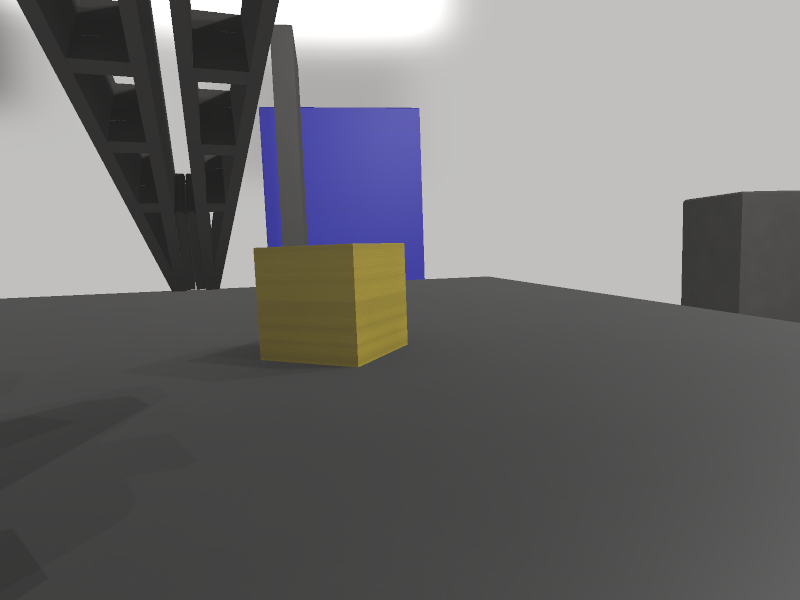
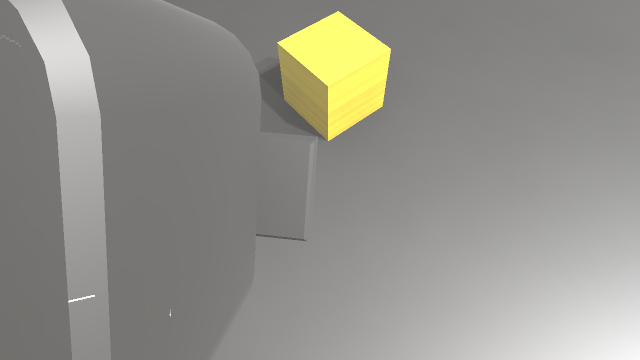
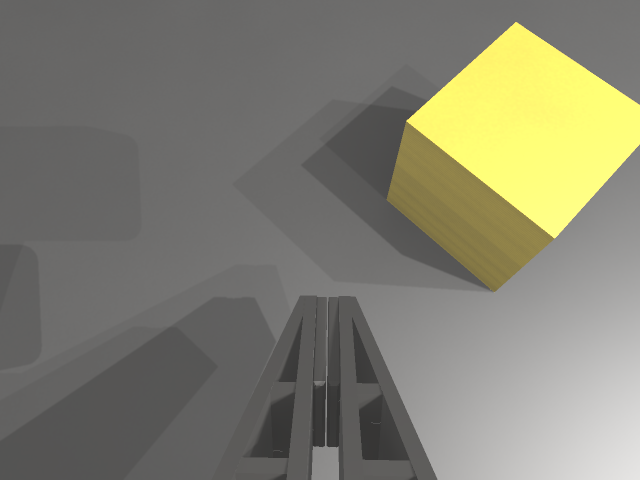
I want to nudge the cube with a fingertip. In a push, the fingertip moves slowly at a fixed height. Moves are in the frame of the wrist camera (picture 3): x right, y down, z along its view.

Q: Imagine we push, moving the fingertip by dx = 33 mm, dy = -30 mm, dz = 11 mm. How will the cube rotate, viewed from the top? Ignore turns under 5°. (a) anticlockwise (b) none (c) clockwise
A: b

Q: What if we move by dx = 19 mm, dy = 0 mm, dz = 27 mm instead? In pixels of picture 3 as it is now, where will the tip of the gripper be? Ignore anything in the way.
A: (407, 305)

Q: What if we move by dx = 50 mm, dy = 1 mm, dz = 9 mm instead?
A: (578, 320)

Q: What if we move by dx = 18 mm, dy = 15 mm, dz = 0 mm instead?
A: (423, 404)

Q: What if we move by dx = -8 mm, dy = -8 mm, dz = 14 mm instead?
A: (286, 277)

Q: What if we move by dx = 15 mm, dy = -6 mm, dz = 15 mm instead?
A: (398, 286)

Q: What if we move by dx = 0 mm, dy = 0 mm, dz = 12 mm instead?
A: (326, 314)
